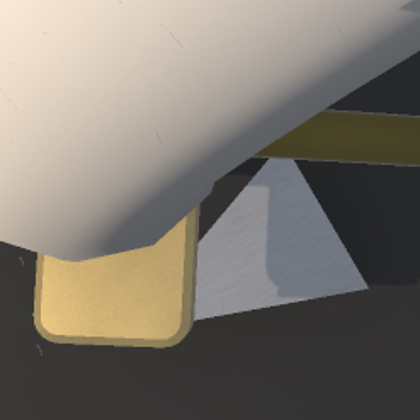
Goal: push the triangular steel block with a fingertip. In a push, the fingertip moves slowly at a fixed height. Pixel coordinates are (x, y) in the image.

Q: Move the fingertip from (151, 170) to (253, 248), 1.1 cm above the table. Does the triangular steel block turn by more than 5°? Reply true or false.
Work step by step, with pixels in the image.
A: In the image, it goes mostly right.
The center of mass is at (258, 253).
The push's line passes through the center of mass.
Pushing right, through the center of mass, slides it with almost no turn.
Answer: false
